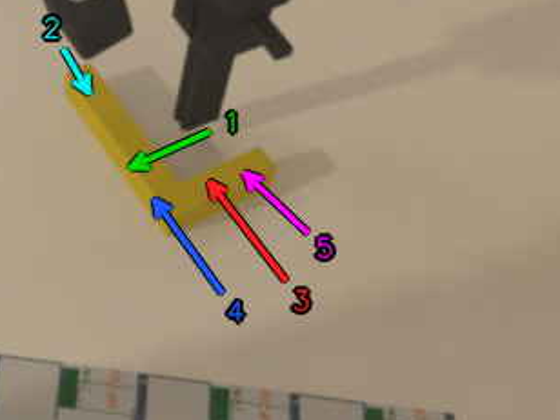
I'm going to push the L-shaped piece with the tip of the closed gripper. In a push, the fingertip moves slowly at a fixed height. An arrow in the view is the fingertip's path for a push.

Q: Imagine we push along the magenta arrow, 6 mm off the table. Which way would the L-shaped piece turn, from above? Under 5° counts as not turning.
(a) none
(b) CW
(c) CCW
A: c
